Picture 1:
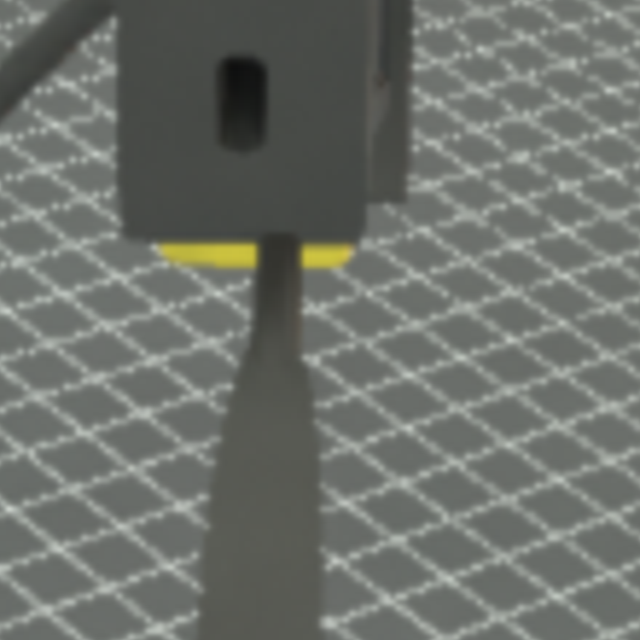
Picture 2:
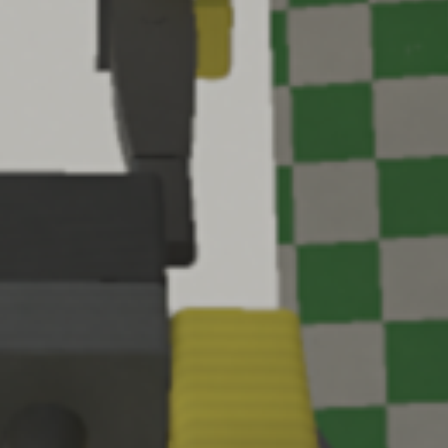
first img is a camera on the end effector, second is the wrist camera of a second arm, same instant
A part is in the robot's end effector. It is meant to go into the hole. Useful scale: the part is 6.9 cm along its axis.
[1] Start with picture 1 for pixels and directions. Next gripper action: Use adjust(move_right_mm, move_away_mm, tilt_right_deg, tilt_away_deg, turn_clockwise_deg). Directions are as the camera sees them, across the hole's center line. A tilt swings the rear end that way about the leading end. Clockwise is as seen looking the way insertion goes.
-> adjust(-3.2, -7.6, -2, 0, 0)
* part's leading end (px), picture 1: (279, 276)
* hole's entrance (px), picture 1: (241, 103)
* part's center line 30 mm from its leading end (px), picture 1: (266, 537)
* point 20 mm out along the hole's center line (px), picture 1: (217, 252)
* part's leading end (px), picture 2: (163, 255)
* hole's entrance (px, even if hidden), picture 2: (53, 251)
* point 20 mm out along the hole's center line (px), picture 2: (58, 128)
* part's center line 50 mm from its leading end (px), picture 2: (151, 6)
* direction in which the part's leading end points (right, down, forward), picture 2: [-0.02, 0.47, -0.88]
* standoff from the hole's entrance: 3.4 mm
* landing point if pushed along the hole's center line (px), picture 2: (164, 278)
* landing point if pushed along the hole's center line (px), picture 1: (282, 250)
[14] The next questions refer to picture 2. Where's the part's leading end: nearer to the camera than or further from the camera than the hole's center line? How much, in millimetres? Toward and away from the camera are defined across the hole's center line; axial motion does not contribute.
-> further, 2.3 mm
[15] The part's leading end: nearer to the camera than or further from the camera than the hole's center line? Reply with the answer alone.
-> further
